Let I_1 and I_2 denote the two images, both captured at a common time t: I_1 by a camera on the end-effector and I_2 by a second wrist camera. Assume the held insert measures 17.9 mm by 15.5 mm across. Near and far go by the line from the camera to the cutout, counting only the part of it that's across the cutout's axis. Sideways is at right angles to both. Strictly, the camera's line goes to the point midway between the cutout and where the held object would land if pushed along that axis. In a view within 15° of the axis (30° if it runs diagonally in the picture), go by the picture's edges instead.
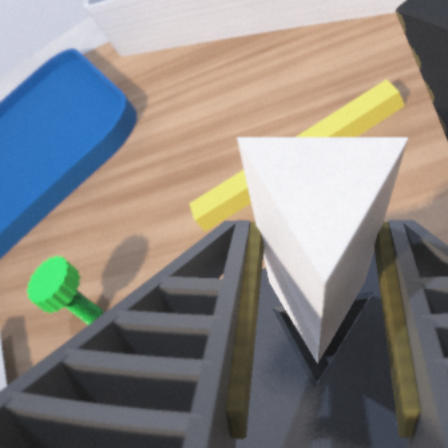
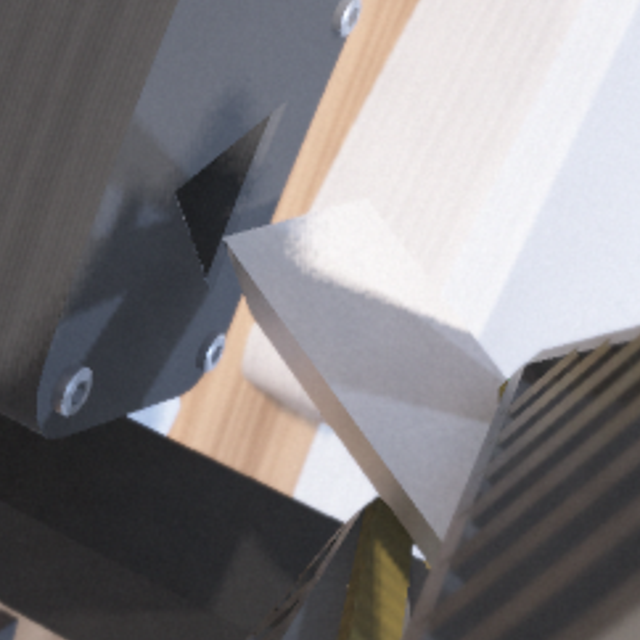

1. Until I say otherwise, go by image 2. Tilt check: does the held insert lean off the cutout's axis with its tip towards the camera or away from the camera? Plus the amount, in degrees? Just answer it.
Away, 13 deg

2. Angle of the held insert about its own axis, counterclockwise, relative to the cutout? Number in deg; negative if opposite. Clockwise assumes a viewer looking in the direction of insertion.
1

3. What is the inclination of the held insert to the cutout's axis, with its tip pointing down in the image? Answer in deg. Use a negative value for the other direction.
-26

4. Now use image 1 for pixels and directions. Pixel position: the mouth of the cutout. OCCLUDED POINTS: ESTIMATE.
(319, 328)

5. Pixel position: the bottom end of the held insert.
(317, 309)

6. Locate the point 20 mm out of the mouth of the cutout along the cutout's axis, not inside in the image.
(272, 278)

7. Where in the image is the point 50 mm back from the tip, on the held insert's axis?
(322, 202)

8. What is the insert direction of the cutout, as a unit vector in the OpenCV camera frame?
[0.41, 0.71, 0.58]

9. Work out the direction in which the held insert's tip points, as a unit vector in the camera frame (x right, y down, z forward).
[0.00, 0.56, 0.83]

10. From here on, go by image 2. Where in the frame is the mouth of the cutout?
(226, 195)

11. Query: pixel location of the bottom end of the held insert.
(280, 251)

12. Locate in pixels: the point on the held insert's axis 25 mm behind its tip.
(424, 445)

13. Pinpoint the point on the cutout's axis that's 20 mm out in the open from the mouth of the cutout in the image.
(403, 272)

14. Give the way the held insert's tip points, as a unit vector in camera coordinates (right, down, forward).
[-0.58, -0.78, 0.22]

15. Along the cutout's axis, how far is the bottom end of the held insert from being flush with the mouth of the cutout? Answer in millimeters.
7.6 mm

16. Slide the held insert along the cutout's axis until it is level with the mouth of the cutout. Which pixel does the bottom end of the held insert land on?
(215, 222)

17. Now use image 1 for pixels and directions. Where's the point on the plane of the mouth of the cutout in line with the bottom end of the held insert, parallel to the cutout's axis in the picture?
(333, 326)

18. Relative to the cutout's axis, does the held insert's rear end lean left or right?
Right
